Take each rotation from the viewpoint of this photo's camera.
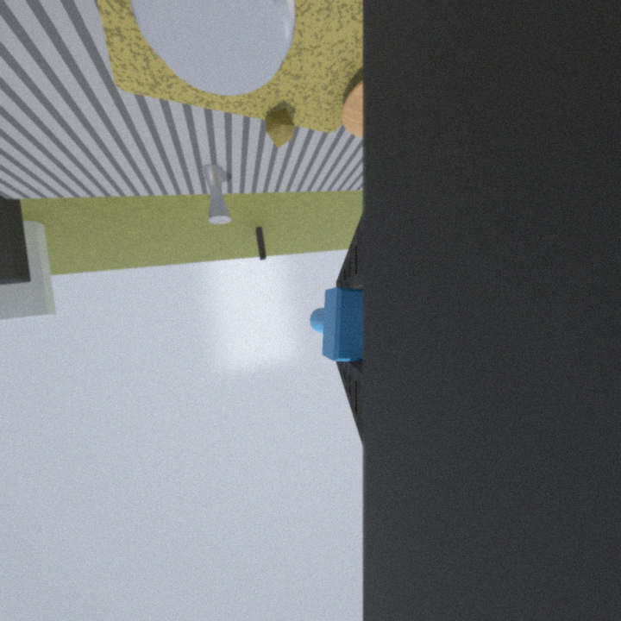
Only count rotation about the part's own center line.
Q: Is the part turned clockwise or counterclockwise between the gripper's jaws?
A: clockwise

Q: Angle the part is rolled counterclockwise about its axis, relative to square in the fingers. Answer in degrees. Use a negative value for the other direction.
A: -3
